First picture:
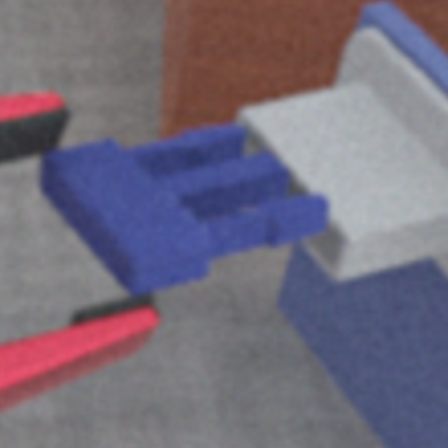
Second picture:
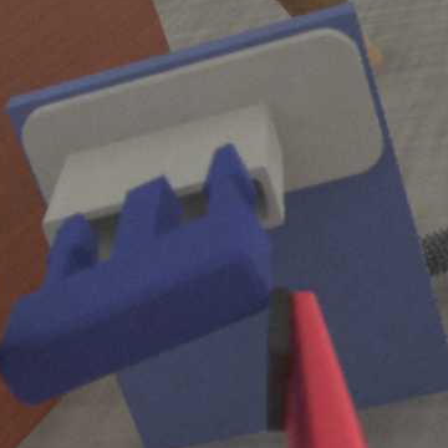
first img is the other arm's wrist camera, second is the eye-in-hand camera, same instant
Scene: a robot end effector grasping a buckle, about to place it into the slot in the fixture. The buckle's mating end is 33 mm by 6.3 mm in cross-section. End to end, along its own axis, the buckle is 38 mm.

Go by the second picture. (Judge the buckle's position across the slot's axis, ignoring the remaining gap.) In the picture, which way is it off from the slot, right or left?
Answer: left

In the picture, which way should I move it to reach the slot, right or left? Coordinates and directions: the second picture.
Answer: right

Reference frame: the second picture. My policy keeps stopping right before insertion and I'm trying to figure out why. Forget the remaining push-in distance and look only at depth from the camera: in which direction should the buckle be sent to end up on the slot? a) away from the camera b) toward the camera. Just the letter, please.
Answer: a

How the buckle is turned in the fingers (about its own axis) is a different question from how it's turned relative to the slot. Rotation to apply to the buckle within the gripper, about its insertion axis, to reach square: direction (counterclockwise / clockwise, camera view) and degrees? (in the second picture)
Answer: clockwise, 29.0°

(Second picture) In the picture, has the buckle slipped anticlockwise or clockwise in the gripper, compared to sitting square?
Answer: anticlockwise

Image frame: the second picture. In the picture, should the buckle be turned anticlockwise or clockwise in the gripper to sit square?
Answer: clockwise

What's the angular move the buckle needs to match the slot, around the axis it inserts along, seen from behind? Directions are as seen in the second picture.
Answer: 10.4 degrees clockwise

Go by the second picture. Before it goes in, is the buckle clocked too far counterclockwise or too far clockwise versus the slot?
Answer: counterclockwise
